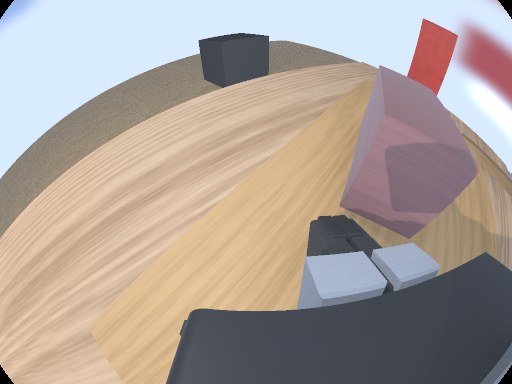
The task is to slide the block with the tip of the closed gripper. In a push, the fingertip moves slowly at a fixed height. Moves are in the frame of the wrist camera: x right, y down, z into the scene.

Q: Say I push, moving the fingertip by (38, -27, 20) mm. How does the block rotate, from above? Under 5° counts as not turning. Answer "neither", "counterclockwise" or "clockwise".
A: neither

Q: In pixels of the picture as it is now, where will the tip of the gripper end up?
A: (368, 188)

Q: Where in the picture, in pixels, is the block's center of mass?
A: (400, 134)

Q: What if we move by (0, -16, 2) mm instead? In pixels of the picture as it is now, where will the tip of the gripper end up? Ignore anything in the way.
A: (328, 208)
